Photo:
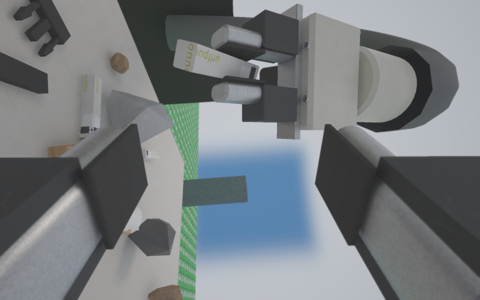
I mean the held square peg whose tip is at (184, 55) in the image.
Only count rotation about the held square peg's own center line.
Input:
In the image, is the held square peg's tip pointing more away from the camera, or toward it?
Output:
toward

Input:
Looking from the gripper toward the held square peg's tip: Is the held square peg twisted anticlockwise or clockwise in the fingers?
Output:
anticlockwise

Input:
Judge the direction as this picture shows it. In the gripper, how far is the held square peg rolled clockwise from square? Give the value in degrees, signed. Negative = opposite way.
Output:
+19

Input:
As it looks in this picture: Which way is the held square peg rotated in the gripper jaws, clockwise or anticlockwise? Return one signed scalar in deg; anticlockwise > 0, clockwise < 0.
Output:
-19
